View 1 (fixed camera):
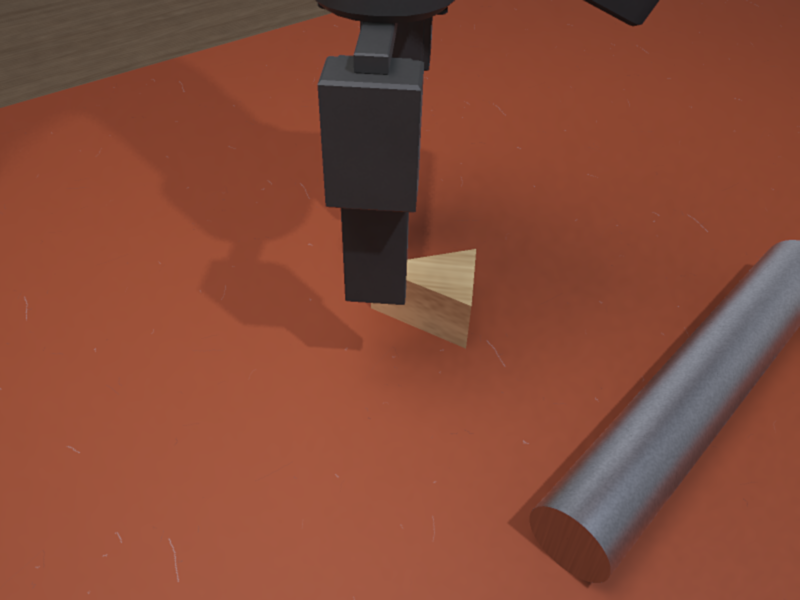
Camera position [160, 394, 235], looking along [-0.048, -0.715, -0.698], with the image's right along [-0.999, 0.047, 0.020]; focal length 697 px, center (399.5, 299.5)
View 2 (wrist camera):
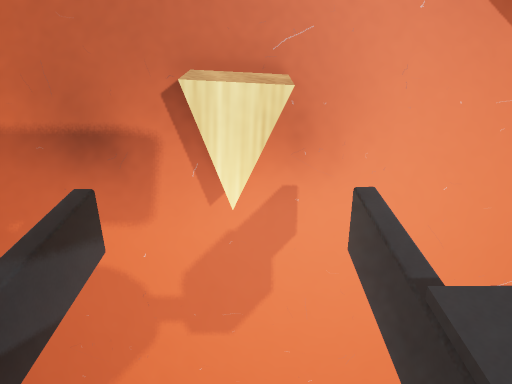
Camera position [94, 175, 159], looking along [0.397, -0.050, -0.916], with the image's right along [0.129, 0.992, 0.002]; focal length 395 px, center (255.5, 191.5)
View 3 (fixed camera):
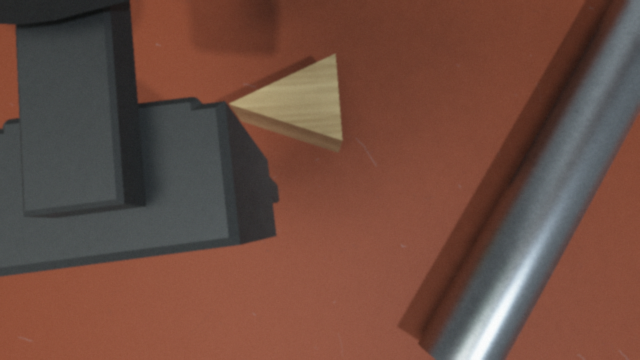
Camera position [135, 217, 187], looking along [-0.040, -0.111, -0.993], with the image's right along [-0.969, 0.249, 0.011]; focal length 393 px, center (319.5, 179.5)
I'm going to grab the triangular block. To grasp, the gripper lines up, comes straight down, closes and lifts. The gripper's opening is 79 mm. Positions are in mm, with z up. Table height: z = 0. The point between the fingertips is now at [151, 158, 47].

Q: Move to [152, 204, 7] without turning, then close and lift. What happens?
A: A finger hits the triangular block on the way in.

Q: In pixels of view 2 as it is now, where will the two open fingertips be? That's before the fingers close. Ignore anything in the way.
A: [245, 163] and [439, 162]

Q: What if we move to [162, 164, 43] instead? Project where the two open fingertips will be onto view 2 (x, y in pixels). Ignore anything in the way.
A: [129, 241] and [363, 239]
